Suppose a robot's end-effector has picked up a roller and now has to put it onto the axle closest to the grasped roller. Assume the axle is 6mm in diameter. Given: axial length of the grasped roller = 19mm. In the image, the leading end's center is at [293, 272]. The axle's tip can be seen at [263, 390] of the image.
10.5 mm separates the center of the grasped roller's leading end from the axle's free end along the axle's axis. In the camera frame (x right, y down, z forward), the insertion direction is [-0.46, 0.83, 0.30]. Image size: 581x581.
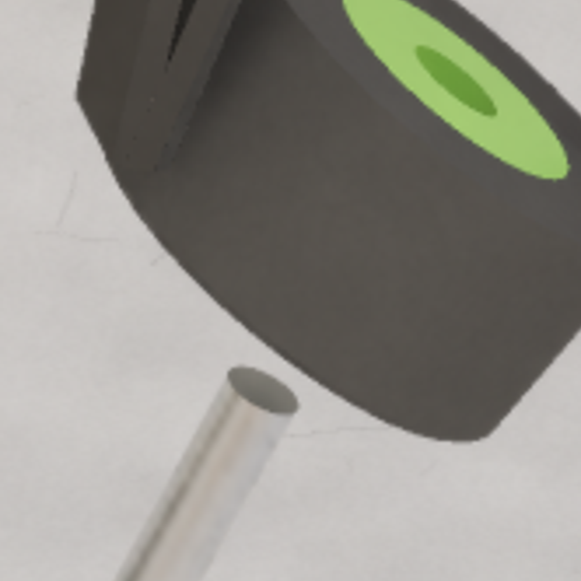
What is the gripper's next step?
Tilt the roller's back end 11° left and 7° toward the camera, pivoting on its leading end. Shift the roller 2.3 mm right and 1.7 mm away from the camera. Then slide it straight on.
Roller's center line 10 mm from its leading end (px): [377, 173]
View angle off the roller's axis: 73°
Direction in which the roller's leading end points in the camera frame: [-0.63, 0.75, 0.17]
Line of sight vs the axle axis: 65°
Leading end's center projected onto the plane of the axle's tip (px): [231, 384]
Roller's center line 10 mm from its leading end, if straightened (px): [353, 163]
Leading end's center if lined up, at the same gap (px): [325, 278]
